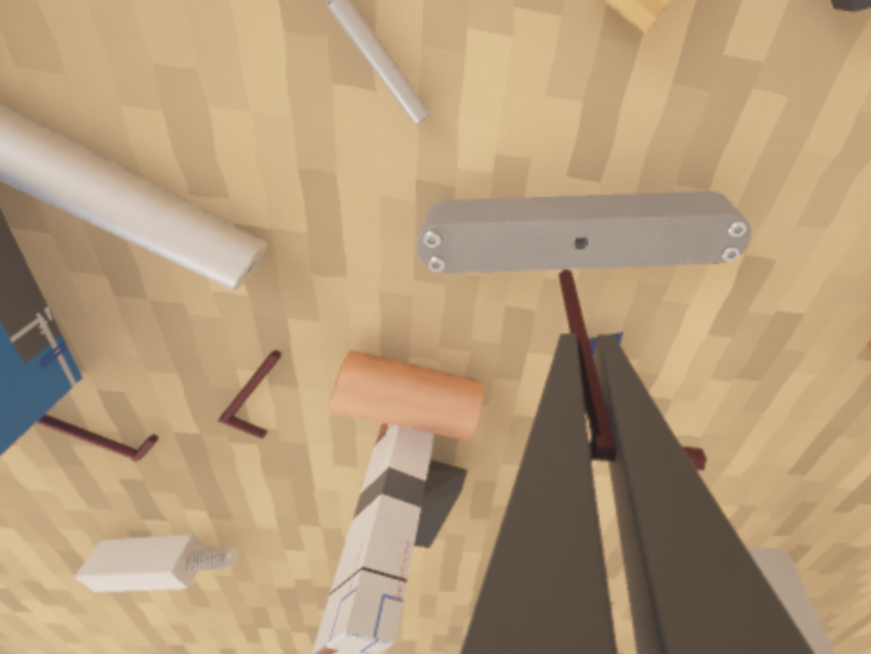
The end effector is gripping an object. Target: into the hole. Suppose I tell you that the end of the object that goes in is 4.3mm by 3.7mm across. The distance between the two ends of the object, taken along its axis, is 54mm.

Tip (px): (565, 275)
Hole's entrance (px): (581, 244)
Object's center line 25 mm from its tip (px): (580, 340)
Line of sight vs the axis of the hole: 31 degrees
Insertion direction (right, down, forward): [-0.03, -0.57, 0.82]
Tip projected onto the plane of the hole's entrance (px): (559, 234)
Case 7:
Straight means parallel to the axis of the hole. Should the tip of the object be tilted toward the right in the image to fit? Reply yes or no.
yes
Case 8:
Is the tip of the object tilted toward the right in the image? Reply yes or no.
no
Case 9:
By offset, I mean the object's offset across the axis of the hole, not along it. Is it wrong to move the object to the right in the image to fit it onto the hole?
No
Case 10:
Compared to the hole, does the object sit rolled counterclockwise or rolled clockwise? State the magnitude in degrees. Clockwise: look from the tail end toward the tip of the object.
Can't tell exactly from this view: somewhere between 43 degrees clockwise and 7 degrees clockwise. I'd look again from closer, or from another side.
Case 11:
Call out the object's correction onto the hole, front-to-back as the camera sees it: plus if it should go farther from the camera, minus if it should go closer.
+5 mm
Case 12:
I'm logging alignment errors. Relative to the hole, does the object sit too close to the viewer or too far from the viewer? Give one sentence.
It sits too close to the viewer.
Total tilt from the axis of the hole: 3 degrees
